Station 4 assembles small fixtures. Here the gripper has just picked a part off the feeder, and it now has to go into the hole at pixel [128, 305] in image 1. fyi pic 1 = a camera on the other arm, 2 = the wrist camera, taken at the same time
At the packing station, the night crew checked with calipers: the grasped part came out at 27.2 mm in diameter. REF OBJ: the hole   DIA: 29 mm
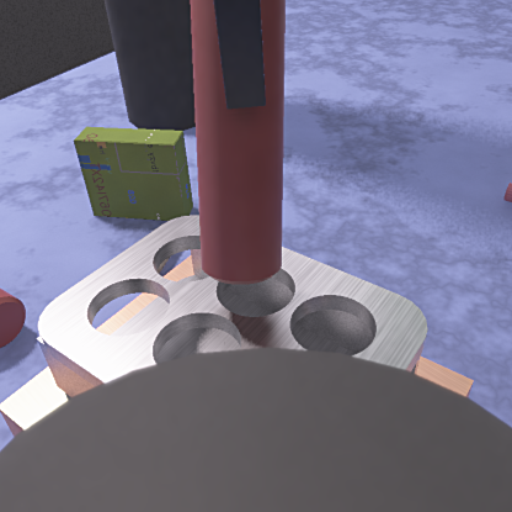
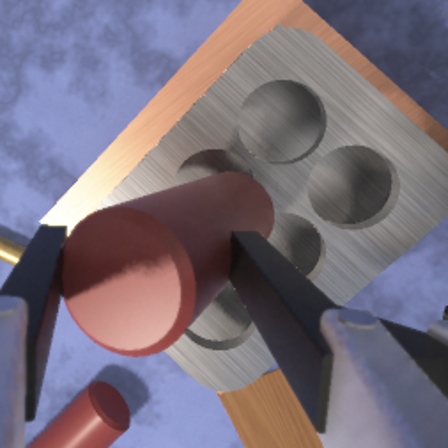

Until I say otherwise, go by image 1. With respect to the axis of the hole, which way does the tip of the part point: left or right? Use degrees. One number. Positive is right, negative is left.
-6
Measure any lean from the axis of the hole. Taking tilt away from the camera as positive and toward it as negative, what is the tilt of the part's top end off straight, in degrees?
+16°
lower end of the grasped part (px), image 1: (241, 270)
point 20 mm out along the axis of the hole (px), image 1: (117, 262)
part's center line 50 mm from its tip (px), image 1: (239, 120)
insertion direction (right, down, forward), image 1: [0.03, 0.80, 0.60]
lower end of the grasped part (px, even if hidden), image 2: (232, 212)
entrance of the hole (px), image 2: (216, 312)
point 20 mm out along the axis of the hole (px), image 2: (218, 338)
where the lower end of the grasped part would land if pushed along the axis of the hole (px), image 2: (229, 203)
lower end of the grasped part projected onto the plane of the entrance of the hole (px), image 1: (244, 300)
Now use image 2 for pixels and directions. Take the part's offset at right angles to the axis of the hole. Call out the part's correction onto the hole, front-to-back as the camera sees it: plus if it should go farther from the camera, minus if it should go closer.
+39.8 mm
